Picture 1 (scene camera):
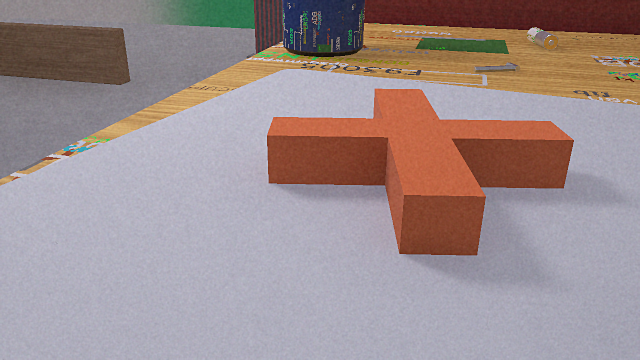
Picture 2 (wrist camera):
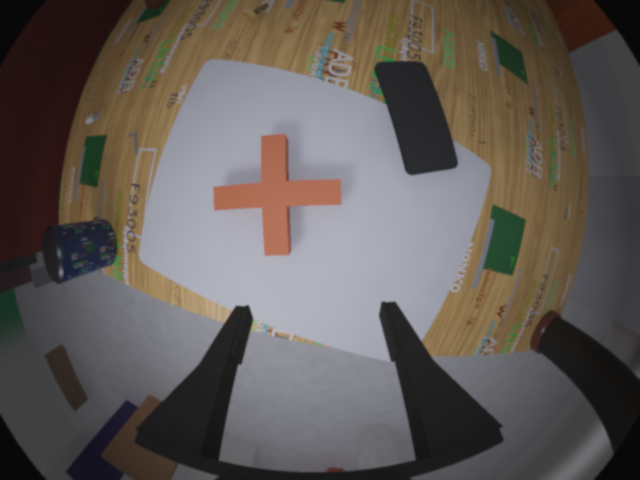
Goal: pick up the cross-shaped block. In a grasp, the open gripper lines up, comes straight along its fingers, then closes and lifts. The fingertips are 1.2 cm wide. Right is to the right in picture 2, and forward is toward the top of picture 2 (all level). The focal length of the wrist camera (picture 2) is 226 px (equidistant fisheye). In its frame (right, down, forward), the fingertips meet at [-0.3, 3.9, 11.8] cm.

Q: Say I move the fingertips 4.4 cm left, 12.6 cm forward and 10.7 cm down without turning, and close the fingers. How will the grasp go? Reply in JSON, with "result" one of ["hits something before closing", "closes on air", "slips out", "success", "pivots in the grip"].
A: {"result": "success"}

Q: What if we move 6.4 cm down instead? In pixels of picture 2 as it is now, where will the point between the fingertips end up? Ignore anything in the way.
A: [316, 276]

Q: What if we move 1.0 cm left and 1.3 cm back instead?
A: [298, 332]
